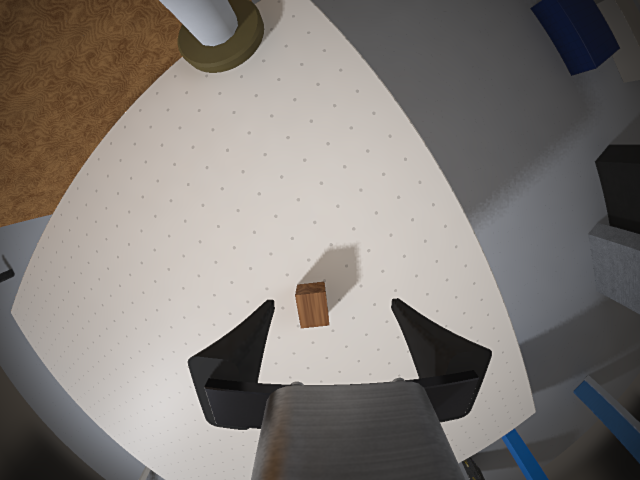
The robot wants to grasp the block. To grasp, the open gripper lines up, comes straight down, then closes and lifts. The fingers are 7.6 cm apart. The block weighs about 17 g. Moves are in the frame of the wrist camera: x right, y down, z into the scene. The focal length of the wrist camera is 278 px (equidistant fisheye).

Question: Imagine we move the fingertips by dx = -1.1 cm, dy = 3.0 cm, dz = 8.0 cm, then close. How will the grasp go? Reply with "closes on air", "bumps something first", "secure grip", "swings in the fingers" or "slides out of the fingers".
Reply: closes on air
